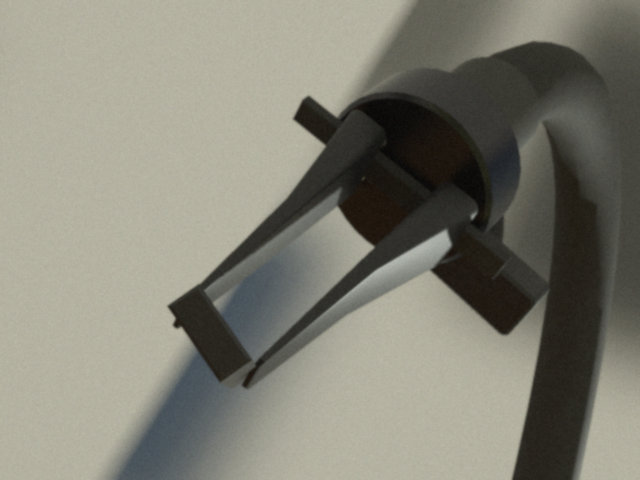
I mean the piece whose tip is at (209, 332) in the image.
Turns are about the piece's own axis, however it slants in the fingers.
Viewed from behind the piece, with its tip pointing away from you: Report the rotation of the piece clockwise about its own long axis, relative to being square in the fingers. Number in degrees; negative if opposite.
-14

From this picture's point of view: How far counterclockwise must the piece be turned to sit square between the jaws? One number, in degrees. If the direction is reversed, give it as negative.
+14

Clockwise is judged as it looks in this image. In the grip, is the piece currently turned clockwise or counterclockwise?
clockwise

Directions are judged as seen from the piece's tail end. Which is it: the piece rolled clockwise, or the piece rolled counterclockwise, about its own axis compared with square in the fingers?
counterclockwise

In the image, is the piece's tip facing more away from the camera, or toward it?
toward
